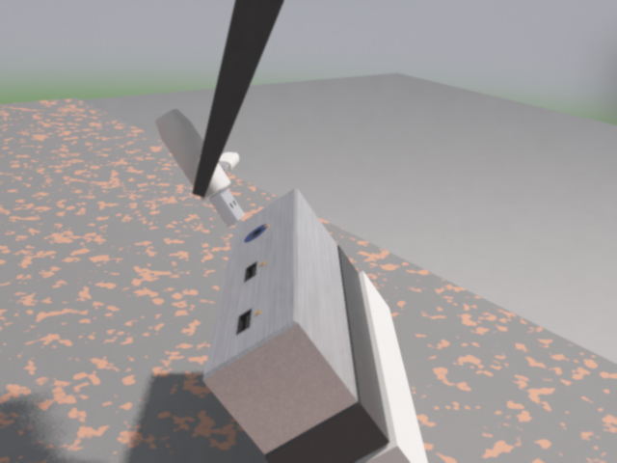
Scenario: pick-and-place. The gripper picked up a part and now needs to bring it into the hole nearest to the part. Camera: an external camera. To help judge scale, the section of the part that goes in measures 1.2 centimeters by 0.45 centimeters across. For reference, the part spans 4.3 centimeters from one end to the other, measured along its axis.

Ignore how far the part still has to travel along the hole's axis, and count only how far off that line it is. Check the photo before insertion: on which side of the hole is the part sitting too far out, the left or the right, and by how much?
The right, 6.7 mm
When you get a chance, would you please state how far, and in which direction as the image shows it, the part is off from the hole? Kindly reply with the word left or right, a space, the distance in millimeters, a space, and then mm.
right 6.7 mm
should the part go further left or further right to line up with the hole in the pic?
further left
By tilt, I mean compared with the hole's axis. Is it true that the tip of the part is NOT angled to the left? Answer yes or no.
no
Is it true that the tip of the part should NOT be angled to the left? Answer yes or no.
yes
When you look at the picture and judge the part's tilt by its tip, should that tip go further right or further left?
The tip should go further right.
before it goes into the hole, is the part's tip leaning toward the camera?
yes
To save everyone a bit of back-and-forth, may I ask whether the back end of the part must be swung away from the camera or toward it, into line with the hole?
Toward
